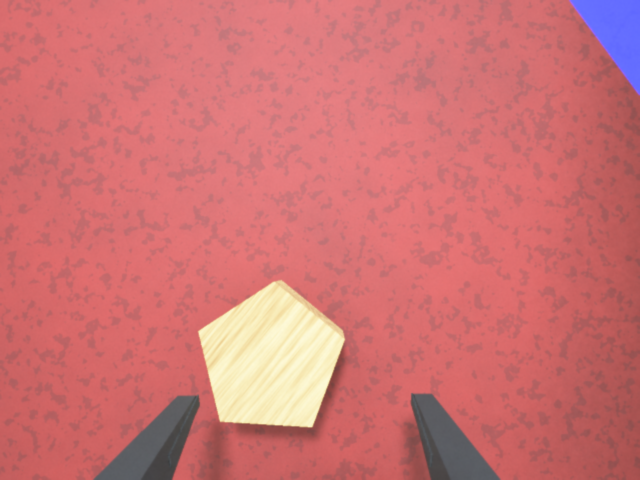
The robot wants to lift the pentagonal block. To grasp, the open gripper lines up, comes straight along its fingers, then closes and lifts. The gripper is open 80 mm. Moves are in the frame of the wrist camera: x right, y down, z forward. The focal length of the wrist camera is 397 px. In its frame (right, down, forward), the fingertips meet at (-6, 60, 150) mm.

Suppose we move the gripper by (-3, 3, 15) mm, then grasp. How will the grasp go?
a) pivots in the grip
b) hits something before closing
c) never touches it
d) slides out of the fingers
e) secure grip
e

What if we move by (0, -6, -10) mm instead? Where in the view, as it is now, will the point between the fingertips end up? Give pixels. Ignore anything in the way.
(303, 394)

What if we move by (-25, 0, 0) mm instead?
(237, 399)
